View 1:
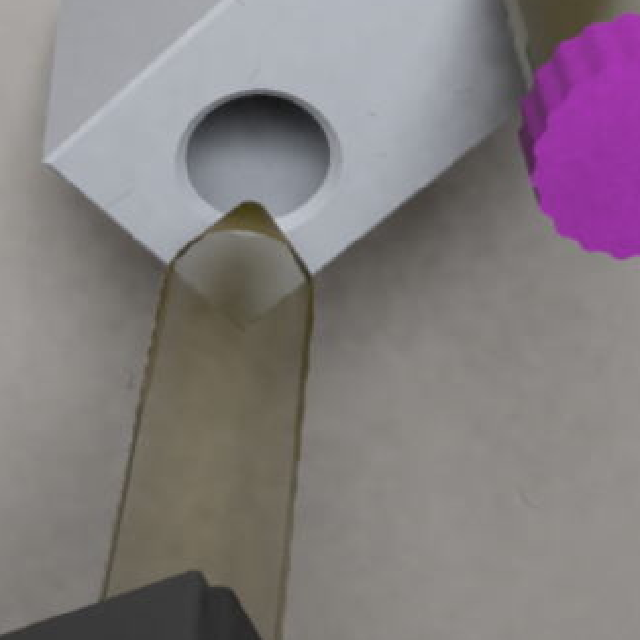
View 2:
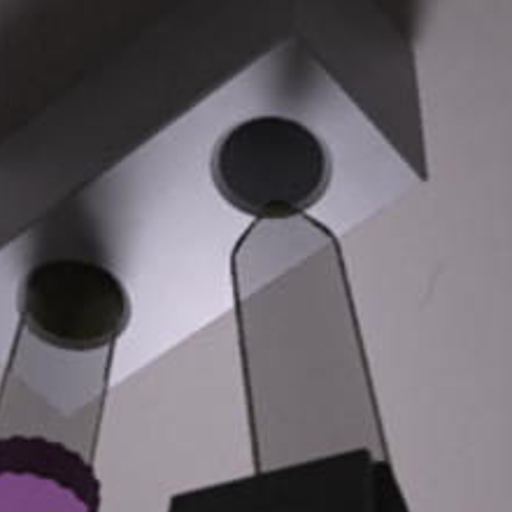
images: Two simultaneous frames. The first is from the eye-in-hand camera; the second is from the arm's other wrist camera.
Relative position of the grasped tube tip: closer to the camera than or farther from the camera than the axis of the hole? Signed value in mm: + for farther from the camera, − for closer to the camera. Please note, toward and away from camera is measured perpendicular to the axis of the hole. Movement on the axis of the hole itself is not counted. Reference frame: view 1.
-0.4
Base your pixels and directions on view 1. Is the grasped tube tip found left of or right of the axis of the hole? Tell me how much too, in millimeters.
left, 1.2 mm
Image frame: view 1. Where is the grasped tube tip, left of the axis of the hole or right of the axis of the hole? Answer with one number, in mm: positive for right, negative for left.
-1.2
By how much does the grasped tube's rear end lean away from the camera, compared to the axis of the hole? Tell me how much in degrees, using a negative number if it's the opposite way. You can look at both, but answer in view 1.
2
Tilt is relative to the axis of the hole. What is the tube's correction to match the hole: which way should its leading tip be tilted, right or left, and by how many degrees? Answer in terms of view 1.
Left, 7 degrees
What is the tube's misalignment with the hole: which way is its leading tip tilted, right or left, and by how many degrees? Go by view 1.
Right, 7 degrees
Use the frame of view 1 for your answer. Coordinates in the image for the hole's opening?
[258, 164]
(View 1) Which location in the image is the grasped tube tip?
[250, 216]
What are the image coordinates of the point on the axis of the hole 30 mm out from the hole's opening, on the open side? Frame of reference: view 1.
[267, 310]
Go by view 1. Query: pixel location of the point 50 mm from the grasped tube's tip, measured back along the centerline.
[204, 521]
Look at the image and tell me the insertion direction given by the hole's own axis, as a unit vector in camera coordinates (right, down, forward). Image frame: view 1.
[0.00, -0.60, 0.80]
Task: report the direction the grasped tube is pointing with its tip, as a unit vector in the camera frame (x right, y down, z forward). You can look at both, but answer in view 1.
[0.11, -0.63, 0.77]
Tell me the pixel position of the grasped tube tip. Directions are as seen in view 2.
[277, 210]
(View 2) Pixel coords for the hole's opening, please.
[271, 167]
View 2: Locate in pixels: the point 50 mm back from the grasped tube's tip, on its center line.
[313, 417]
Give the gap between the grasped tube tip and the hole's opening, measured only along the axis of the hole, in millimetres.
12.0 mm
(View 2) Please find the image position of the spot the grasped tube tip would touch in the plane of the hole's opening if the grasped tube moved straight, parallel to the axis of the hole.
[279, 169]
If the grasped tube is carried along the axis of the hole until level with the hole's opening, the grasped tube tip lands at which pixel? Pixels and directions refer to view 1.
[247, 162]
